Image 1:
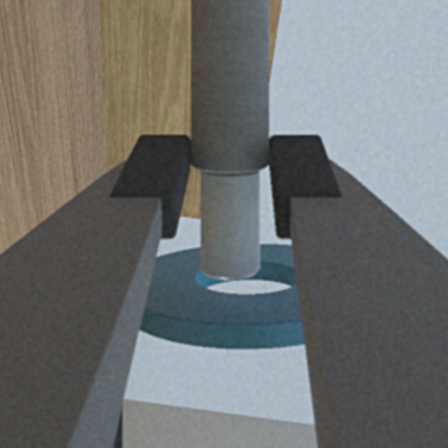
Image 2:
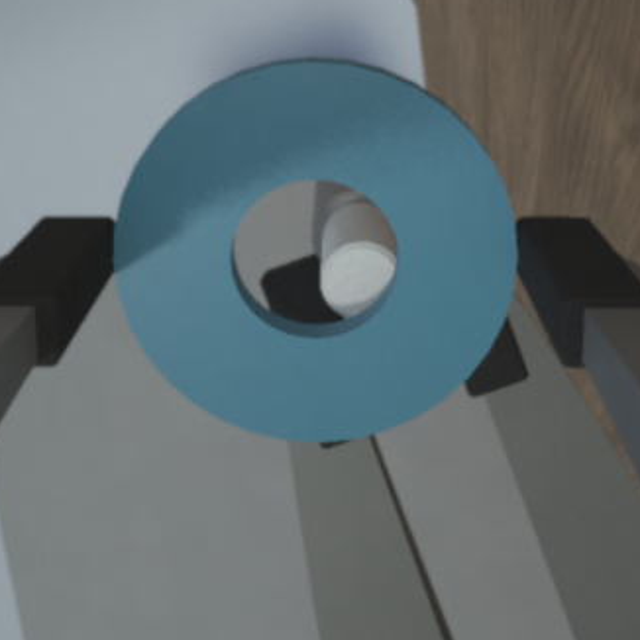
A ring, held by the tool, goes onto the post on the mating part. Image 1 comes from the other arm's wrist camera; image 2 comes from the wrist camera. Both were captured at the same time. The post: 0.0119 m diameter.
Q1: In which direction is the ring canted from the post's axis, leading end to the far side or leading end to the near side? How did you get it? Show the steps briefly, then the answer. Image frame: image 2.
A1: If it were straight, the ring would be seen about 19° from end-on
It's seen about 21° from end-on
Its tail end leans 21 - 19 = 2° to the far side, so its leading end points to the near side
=> Near side
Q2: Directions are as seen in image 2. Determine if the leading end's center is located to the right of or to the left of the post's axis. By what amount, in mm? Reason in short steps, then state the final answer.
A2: Leading end at (315, 248), post at (362, 283)
Gap along the axis ≈ 3.8 mm
Pushed straight on, it lands at (316, 239)
Its miss has a component of 45.7 px left
Scale that way ≈ 7.05 px/mm
Offset = 45.7 / 7.05 = 6.5 mm
=> Left, 6.5 mm
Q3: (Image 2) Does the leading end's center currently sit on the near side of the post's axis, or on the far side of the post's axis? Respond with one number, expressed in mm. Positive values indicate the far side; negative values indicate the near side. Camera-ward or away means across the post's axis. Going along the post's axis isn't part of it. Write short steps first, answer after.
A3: Image 2: leading end at (315, 248), post at (362, 283)
Image 1: leading end at (248, 276), post at (230, 271)
Let g be the gap along the axis, d the offset away from image 2's camera, and s the offset to the right in image 2
s ≈ -6.5 mm
In image 2 it looks -5.1 mm out along the axis: 0.36 g + 0.93 d + 0.06 s = -5.1
In image 1 it looks 1.0 mm out along the axis: 0.95 g + 0.3 d + 0.1 s = 1.0
Solving: g = 3.8 mm, d = -6.5 mm
=> -6.5
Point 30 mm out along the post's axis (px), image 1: (230, 422)
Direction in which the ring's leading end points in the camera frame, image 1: [-0.02, -1.00, 0.03]
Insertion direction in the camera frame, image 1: [0.00, -1.00, 0.00]
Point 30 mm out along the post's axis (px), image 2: (368, 379)
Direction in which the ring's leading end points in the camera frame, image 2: [0.01, -0.21, 0.98]
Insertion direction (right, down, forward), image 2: [0.00, -0.18, 0.98]
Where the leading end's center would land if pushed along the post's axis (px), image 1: (248, 258)
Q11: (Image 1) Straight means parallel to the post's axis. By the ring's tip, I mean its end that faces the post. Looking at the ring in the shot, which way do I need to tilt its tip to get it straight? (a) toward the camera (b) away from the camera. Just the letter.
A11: a
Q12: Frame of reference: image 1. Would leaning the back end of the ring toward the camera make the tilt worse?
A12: Yes
